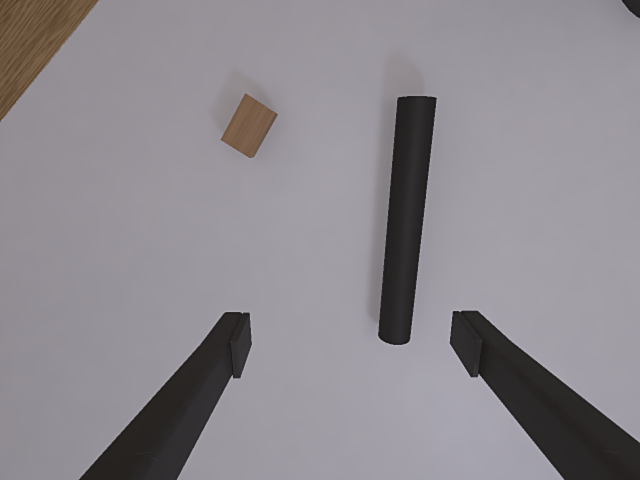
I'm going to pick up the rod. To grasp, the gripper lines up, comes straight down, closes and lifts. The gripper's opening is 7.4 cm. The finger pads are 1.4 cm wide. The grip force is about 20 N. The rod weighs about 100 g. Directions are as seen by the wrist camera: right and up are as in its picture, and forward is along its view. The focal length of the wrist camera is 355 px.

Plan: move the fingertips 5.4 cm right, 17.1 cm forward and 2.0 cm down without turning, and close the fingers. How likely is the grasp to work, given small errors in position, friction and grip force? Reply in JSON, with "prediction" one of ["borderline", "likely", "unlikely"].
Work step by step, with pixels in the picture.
Open fingertips: (353, 301) and (440, 300)
Their height above the table: 0.9 cm
Way in: clear.
The fingers overlap it by 1.8 cm from their tips.
Width at the pads: 2.7 cm
Once gripped, the pads press on it head-on.
Weight: about 100 g
Center of mass: (404, 228), 6.5 cm horizontally from the middle of where it's gripped
The pads can hold that.
Answer: {"prediction": "likely"}

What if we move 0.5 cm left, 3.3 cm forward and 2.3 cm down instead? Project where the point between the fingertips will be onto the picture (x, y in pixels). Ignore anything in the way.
(334, 360)

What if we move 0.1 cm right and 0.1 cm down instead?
(352, 330)

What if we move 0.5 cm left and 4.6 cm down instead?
(336, 452)

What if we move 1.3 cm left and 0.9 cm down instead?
(315, 350)
